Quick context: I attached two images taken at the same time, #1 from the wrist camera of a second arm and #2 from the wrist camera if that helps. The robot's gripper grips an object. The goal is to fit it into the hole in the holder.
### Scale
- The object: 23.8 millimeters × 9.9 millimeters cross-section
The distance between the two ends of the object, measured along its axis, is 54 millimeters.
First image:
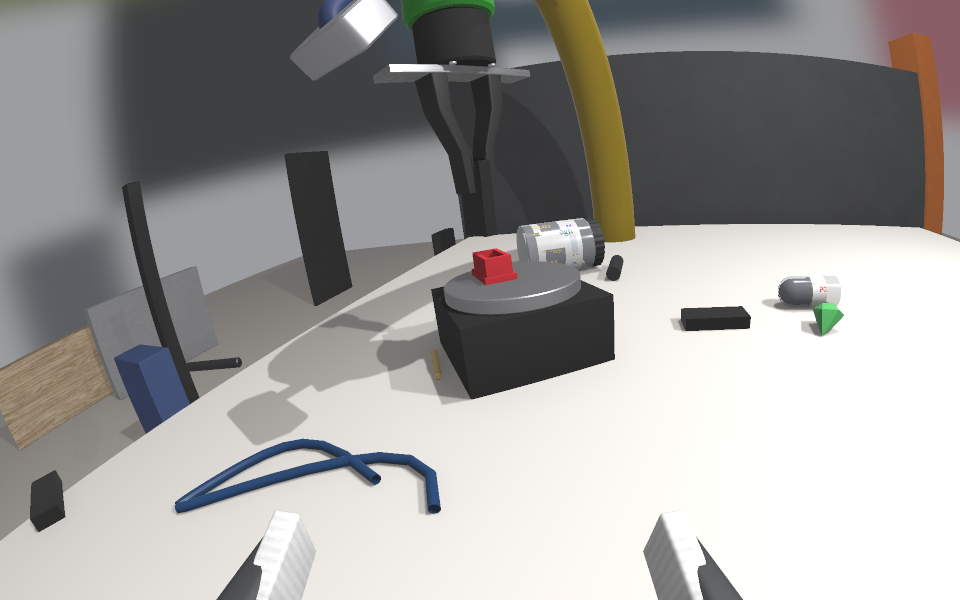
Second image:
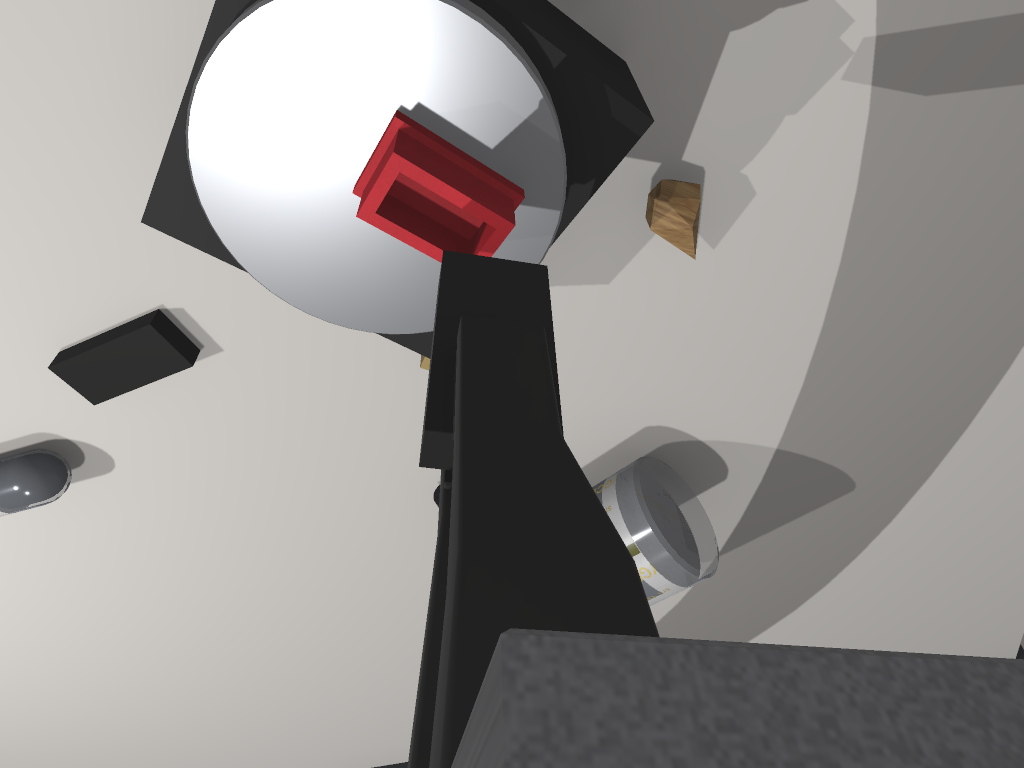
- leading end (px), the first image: [481, 235]
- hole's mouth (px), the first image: [490, 253]
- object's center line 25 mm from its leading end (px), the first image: [477, 201]
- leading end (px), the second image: [492, 275]
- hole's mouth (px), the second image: [436, 221]
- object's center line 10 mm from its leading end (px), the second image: [491, 302]
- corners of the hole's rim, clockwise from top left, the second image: [399, 172], [496, 229], [469, 265], [375, 213]
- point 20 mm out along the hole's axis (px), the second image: [431, 268]
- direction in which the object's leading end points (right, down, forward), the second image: [0.00, -0.70, 0.71]
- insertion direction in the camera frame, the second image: [-0.02, -0.69, 0.73]
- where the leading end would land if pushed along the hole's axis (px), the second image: [491, 248]
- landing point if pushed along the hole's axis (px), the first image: [483, 250]
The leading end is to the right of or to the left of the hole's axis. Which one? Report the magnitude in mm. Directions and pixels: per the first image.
left, 4.9 mm
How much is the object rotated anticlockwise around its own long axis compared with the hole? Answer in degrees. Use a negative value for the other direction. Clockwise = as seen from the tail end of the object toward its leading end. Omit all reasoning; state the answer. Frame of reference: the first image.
+24
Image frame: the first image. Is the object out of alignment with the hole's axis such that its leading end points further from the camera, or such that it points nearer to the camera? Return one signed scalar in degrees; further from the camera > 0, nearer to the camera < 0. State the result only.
0
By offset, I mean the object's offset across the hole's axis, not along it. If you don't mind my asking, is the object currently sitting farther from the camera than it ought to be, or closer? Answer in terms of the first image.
farther
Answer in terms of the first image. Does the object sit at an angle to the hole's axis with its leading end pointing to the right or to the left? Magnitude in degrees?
left, 1°
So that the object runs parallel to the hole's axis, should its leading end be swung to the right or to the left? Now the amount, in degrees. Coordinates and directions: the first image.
right, 1°
